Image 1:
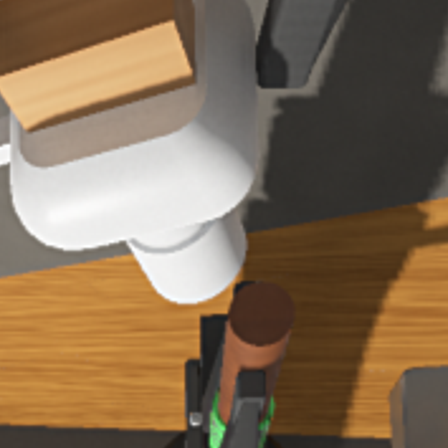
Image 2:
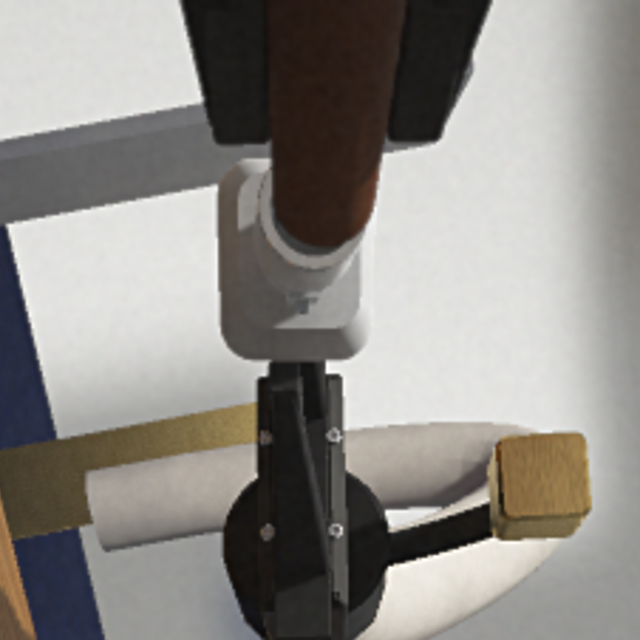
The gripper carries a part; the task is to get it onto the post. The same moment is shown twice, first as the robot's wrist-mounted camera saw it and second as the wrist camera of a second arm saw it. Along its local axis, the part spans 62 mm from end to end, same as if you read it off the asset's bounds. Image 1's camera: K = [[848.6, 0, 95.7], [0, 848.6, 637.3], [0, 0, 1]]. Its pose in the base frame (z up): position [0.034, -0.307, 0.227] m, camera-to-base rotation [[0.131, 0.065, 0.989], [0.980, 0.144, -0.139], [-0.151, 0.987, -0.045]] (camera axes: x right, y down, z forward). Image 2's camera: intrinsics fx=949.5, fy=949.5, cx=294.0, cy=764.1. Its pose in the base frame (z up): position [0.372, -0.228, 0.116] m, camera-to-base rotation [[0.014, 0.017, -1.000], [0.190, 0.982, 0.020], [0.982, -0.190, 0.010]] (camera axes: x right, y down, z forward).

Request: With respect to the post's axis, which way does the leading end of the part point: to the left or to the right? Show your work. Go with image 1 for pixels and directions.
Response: Leading end at [196, 255]
50 mm back along its center line: [109, 73]
If it were straight, that would be at [200, 78]
The difference has a component of 93.2 px to the left
At about 6.86 px/mm, that's 93.2 / 6.86 = 13.6 mm
Its tail end leans asin(13.6 / 50) = 16° that way, so its leading end points to the right
Final answer: right
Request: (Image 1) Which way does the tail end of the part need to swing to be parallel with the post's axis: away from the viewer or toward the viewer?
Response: toward
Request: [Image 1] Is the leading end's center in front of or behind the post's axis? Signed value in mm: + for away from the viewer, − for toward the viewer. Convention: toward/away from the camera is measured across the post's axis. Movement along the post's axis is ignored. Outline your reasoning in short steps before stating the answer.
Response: Image 1: leading end at [196, 255], post at [261, 313]
Image 2: leading end at [314, 207], post at [323, 196]
Let g be the gap along the axis, d the offset away from image 1's camera, and s the offset to the right in image 1
s ≈ -15.3 mm
In image 1 it looks 9.1 mm out along the axis: 0.41 g + 0.91 d + 0.08 s = 9.1
In image 2 it looks -1.5 mm across the axis (right is positive): -0.98 d + 0.21 s = -1.5
Solving: g = 29.1 mm, d = -1.7 mm
Final answer: -1.7
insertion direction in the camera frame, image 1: [0.11, 0.06, 0.99]
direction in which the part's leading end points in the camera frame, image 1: [0.37, 0.12, 0.92]
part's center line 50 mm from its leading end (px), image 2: [292, 274]
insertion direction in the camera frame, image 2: [0.01, -0.01, -1.00]
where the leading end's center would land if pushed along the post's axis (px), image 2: [319, 93]
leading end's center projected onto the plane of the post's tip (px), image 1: [195, 317]
